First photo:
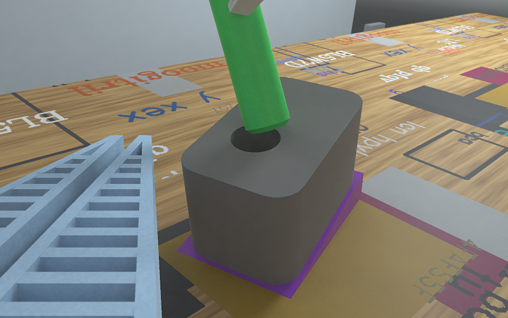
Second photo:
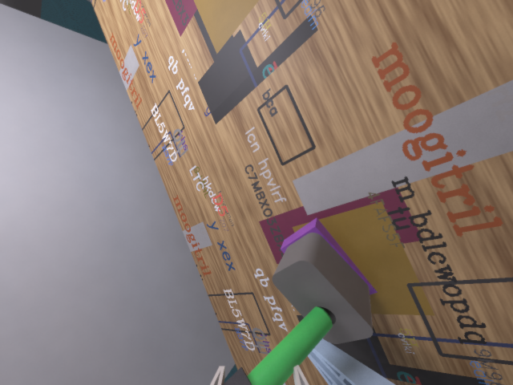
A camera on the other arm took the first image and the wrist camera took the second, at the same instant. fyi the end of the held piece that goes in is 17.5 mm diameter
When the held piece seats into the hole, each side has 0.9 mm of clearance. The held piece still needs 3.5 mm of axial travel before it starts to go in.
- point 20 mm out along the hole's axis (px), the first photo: (254, 91)
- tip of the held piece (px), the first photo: (269, 128)
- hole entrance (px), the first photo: (255, 137)
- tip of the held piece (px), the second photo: (324, 315)
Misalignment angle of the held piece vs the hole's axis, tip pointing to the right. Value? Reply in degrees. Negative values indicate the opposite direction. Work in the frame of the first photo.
+14.6
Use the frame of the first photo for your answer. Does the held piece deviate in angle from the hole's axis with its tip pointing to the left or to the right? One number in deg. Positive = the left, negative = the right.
-14.6
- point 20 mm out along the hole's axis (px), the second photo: (320, 339)
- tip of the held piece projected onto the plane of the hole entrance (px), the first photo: (269, 136)
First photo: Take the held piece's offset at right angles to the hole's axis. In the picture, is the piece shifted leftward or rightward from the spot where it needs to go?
It's shifted rightward.
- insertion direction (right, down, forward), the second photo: [0.43, -0.33, 0.84]
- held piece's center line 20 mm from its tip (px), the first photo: (254, 77)
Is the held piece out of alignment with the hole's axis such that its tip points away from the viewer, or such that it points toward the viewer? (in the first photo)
toward
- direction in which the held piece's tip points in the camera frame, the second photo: [0.80, -0.36, 0.48]
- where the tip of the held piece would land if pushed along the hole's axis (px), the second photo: (324, 311)
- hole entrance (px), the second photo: (323, 316)
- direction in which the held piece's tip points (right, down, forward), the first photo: [0.27, 0.95, 0.17]
